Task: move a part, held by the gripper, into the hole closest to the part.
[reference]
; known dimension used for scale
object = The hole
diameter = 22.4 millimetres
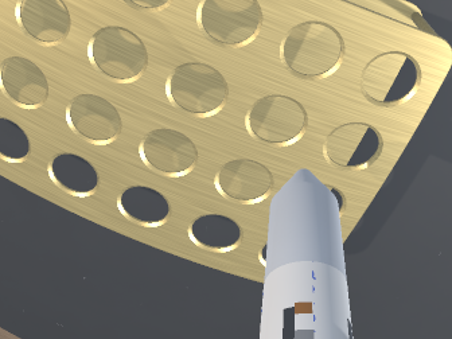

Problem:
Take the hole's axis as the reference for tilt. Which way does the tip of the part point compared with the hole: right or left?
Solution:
Right
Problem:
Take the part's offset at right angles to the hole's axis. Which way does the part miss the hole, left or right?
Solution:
right
